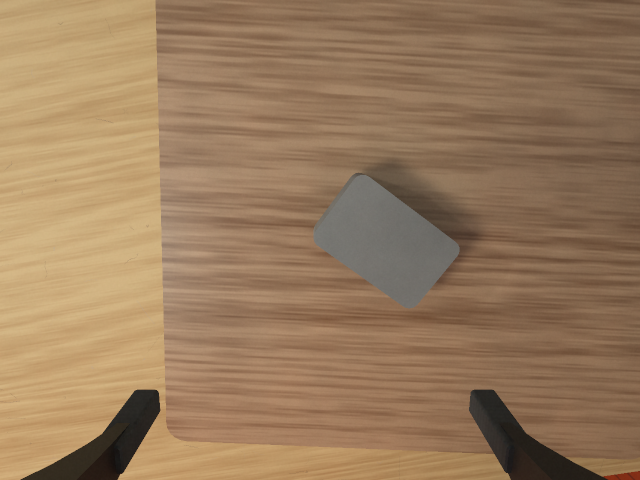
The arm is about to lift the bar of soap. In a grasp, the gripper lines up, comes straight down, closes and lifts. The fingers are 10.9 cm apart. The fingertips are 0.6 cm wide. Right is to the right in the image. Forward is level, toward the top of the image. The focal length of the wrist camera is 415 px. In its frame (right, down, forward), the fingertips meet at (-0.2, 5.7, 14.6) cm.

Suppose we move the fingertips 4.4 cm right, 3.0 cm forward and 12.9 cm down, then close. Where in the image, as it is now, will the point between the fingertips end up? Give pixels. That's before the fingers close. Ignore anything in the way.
(384, 240)

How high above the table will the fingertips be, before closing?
2.1 cm

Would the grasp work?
Yes

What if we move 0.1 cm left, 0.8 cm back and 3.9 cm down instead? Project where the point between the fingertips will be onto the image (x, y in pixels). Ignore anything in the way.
(313, 365)

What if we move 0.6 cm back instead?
(315, 415)

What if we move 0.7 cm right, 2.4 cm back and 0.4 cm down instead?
(333, 450)
